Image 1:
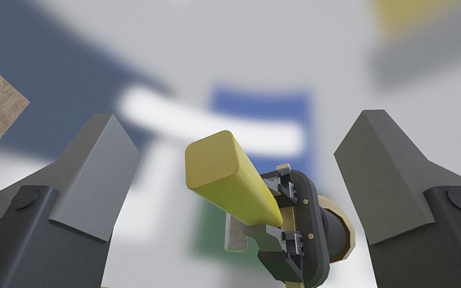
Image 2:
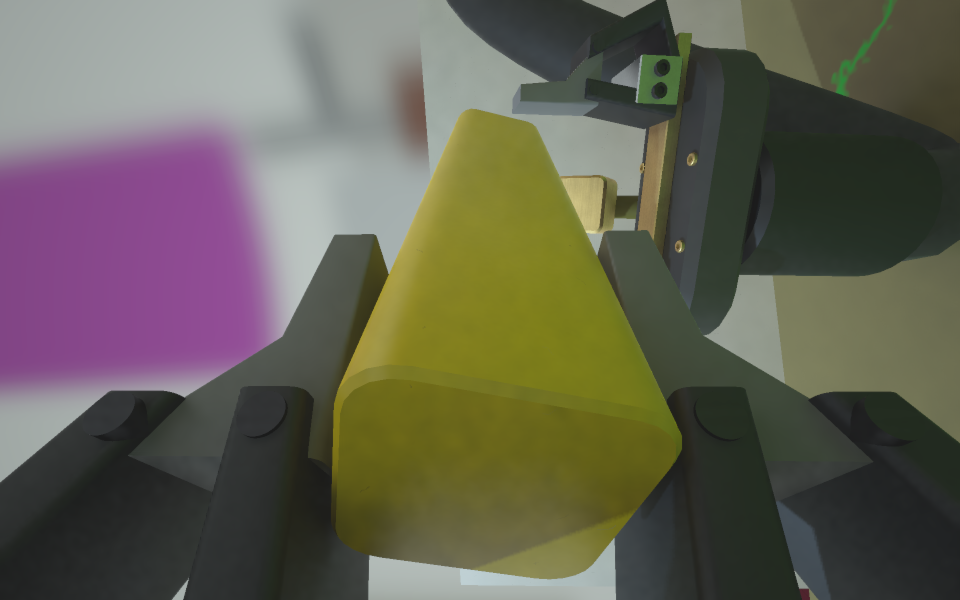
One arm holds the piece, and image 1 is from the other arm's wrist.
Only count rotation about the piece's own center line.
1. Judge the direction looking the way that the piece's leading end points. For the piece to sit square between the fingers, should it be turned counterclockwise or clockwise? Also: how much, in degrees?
counterclockwise, 14 degrees
